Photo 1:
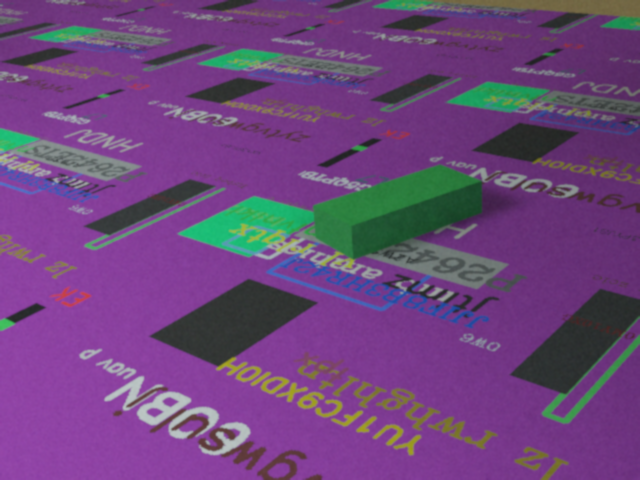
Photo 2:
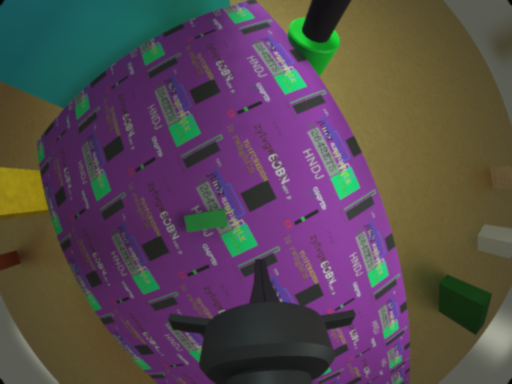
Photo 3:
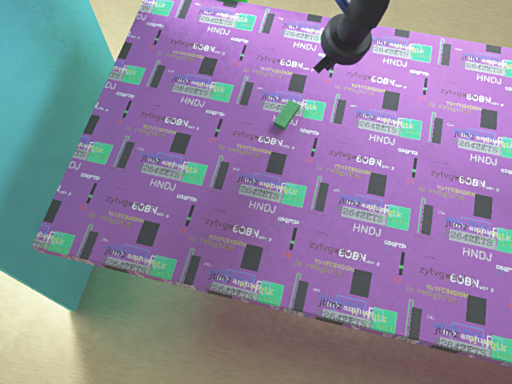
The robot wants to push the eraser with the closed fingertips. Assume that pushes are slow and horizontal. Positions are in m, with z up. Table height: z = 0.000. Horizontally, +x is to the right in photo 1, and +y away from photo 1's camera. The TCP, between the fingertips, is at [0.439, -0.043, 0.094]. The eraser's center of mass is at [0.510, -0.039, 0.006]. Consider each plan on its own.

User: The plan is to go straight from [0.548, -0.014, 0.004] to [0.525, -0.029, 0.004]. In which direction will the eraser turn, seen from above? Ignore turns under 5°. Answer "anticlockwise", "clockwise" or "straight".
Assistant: straight

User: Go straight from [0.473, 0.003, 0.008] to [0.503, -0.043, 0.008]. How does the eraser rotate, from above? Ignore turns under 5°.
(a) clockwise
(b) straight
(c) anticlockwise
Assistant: c

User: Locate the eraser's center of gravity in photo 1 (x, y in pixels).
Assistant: [399, 209]

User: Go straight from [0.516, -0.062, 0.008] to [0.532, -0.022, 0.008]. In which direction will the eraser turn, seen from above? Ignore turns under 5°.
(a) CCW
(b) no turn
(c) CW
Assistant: a

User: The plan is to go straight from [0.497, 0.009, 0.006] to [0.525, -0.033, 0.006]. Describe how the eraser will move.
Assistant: It slides, and turns clockwise by about 30° (seen from above).

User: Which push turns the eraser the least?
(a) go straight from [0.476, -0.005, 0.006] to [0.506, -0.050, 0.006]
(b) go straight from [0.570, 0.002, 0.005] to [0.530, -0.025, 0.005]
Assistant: (b)

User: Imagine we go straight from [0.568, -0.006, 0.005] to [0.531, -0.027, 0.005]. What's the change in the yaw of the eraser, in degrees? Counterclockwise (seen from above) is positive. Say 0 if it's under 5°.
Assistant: 0
